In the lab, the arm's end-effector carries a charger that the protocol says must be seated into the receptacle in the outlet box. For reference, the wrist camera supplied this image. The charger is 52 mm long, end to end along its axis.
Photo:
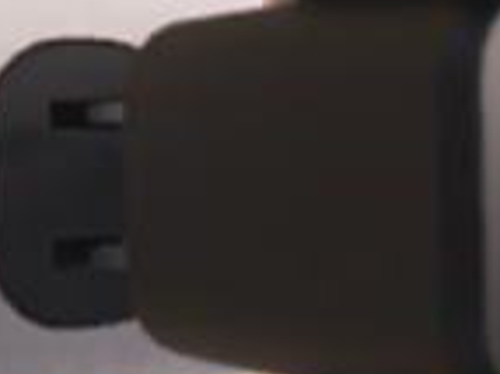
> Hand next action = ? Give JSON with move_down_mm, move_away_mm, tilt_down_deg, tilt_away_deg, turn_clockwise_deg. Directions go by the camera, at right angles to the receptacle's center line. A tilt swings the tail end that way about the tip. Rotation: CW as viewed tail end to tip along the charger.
{"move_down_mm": 0.0, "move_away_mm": -0.4, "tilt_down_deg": 0, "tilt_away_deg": 0, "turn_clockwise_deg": 0}

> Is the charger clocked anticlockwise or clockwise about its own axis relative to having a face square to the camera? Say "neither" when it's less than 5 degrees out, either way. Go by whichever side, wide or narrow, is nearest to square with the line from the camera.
neither

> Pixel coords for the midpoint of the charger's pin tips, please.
(117, 183)

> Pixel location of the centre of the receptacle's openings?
(88, 183)

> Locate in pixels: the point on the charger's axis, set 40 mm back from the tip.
(440, 191)

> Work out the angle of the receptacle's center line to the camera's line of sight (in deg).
30 degrees

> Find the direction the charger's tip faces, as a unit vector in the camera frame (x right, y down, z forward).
[-0.54, -0.02, 0.84]

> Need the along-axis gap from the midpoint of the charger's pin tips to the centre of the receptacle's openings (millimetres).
4.4 mm

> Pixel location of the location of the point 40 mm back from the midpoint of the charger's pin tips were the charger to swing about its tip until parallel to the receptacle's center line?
(440, 187)

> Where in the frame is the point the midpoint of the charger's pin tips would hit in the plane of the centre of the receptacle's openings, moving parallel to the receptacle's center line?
(92, 183)
